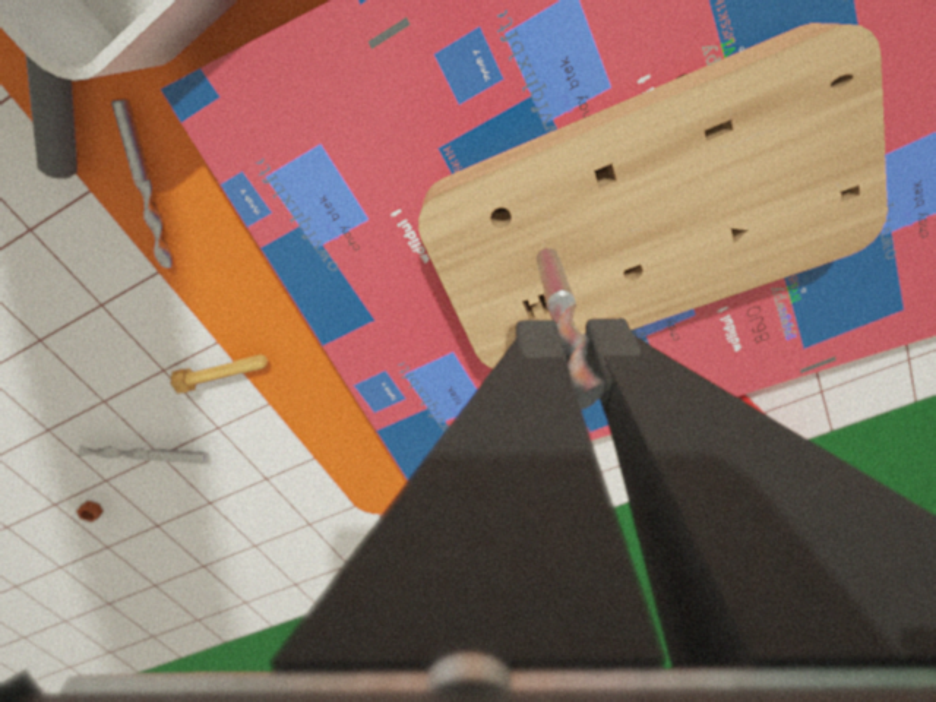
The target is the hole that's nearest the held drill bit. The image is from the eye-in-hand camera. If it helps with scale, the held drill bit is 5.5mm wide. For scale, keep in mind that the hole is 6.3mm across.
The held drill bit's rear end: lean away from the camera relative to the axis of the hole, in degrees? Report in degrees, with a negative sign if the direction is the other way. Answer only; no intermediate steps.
-1.0

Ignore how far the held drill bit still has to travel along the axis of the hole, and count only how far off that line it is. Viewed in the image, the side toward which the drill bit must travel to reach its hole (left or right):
Left
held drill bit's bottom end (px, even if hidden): (547, 258)
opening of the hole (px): (500, 217)
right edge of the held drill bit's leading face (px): (556, 256)
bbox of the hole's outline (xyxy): [490, 206, 511, 228]
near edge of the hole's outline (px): (498, 207)
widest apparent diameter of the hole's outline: 22 px
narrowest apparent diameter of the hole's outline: 21 px
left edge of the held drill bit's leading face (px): (538, 260)
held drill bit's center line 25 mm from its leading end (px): (561, 303)
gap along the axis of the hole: 36.7 mm
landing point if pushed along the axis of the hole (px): (533, 210)
